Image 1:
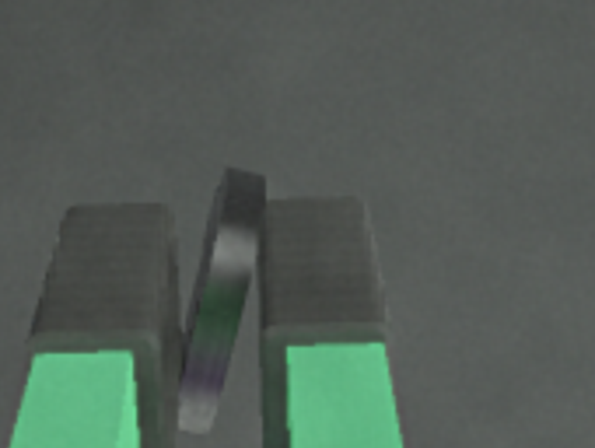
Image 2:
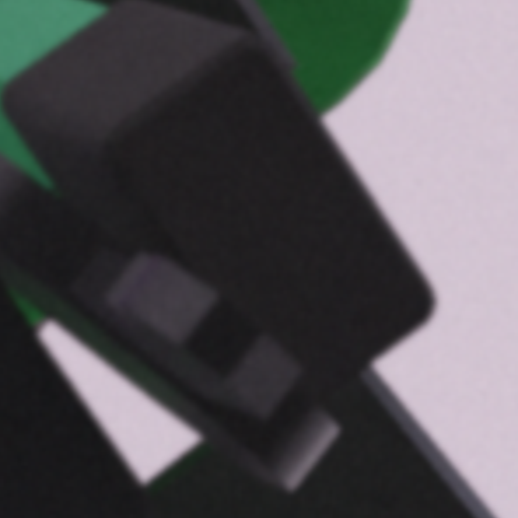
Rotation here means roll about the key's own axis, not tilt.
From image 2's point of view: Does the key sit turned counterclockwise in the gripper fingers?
Yes
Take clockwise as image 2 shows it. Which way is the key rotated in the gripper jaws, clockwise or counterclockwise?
Counterclockwise
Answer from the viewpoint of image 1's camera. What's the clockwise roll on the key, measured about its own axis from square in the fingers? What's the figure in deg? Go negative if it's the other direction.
16
